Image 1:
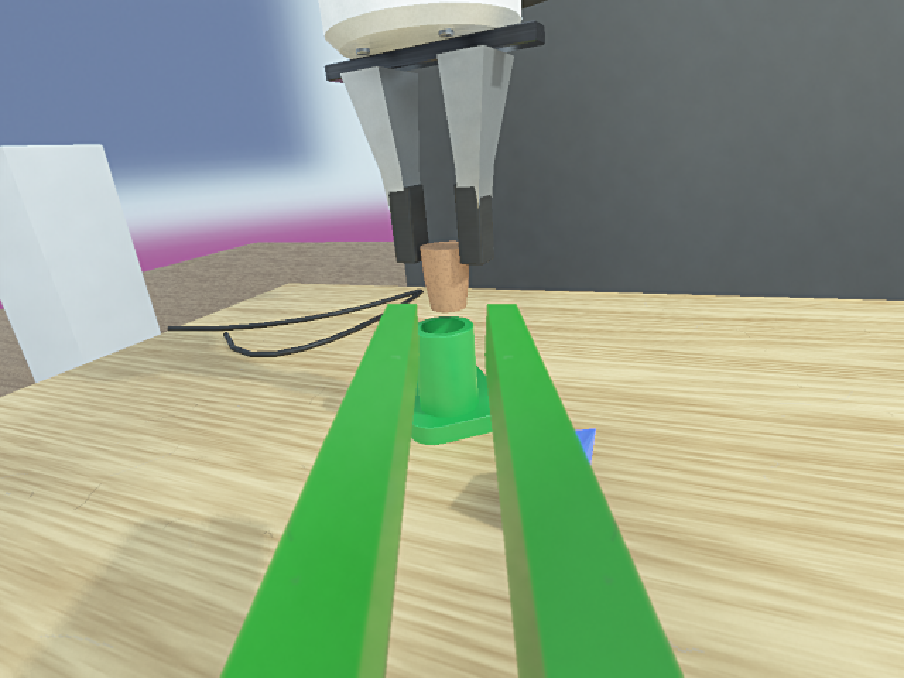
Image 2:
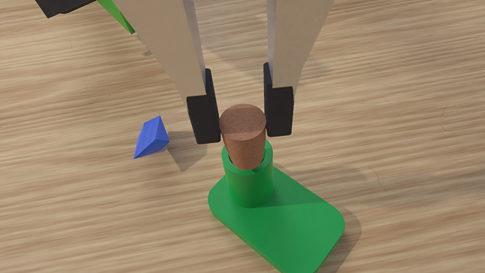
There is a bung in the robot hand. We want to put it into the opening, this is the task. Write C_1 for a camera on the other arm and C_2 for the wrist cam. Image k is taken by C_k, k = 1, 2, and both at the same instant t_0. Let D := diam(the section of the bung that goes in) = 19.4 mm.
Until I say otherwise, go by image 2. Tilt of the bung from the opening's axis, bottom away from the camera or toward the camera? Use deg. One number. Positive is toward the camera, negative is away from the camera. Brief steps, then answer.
Bottom at (247, 156)
20 mm back along its center line: (243, 131)
If it were straight, that would be at (244, 131)
The difference has a component of 0.1 px toward the camera
At about 1.75 px/mm, that's 0.1 / 1.75 = 0.1 mm
Its top leans asin(0.1 / 20) = 0° that way
=> 0
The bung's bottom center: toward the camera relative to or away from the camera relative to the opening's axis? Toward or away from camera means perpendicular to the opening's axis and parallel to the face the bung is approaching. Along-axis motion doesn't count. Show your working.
Image 2: bottom at (247, 156), opening at (246, 152)
Image 1: bottom at (448, 307), opening at (442, 325)
Let g be the gap along the axis, d the offset away from image 2's camera, and s the offset to the right in image 2
s ≈ -0.2 mm
In image 2 it looks -1.8 mm out along the axis: 0.57 g + 0.82 d = -1.8
In image 1 it looks 8.1 mm out along the axis: 0.94 g - 0.29 d + 0.16 s = 8.1
Solving: g = 6.6 mm, d = -6.8 mm
=> toward
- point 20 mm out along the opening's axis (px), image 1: (438, 281)
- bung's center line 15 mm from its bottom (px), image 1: (446, 274)
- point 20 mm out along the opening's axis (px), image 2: (244, 128)
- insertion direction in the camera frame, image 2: [0.07, 0.60, 0.80]
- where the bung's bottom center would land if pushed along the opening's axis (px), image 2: (247, 163)
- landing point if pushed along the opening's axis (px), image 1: (449, 320)
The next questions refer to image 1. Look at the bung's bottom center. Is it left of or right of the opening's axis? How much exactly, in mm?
3.4 mm right
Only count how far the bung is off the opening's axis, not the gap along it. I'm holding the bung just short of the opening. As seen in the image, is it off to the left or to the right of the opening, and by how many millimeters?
To the right, 3.4 mm
